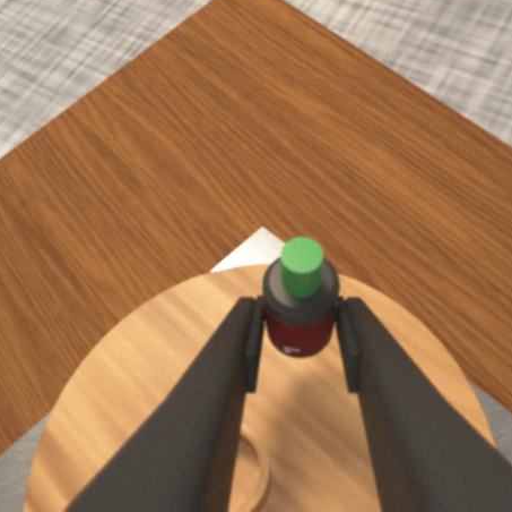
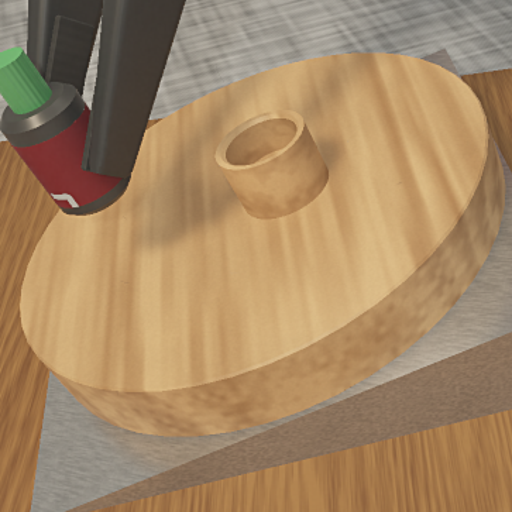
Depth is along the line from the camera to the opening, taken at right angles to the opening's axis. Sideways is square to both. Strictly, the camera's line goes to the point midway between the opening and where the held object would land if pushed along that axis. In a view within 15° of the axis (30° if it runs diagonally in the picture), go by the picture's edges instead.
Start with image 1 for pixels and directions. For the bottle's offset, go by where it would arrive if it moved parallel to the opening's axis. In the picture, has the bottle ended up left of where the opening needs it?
No
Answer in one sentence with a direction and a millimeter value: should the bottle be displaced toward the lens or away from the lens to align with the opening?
It should be displaced 33 mm toward the lens.
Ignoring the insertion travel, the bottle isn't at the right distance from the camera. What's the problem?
It's too far from the camera.
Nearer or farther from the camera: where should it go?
nearer
